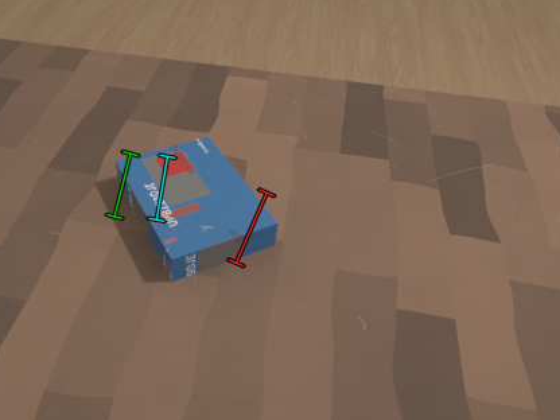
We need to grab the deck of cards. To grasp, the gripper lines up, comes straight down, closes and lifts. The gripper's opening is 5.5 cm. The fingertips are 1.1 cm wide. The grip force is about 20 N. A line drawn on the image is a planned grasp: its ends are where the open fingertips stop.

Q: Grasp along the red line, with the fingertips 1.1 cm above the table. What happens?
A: It slips out as the fingers close.
